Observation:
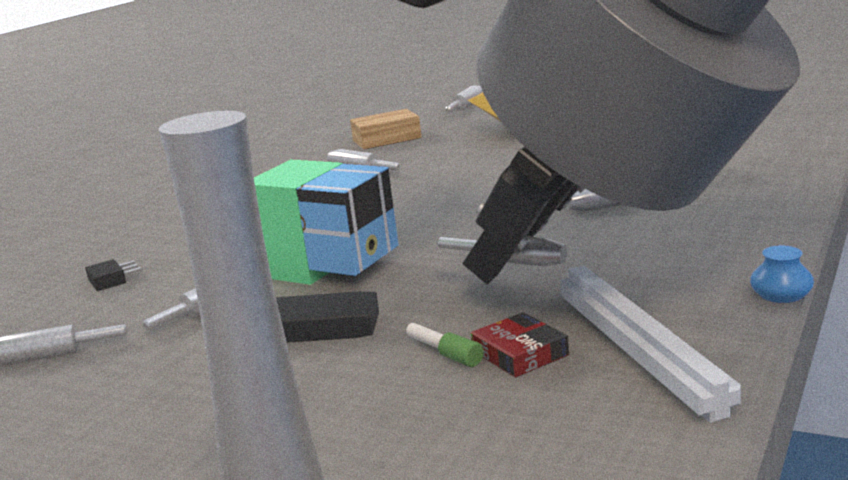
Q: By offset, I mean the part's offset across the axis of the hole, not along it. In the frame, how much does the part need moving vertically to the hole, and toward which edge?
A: 3.6 mm, toward the bottom edge
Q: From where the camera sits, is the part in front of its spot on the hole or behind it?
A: in front
